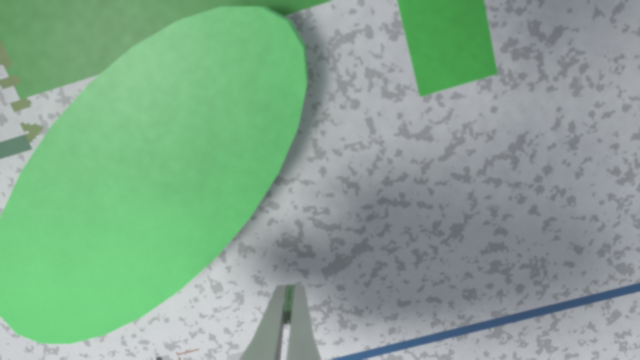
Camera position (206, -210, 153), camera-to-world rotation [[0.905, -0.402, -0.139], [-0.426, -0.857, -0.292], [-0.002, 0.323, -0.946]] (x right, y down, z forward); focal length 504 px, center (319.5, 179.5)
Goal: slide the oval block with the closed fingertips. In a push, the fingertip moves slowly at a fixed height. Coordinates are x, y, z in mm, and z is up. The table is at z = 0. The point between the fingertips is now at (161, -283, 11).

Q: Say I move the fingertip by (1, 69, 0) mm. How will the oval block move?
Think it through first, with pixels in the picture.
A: The push goes from (290, 290) to (185, 91).
In the picture, it goes mostly up.
The center of mass is at (146, 185). Projected to the push's height, it's at (142, 189).
The push's line passes right of the center of mass.
Pushing up, right of the center of mass, turns it counterclockwise.
Answer: It slides, and turns counterclockwise by about 35° (seen from above).

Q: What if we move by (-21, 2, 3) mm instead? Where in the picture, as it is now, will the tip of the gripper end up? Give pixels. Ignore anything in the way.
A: (228, 313)

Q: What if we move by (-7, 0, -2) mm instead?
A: (271, 295)
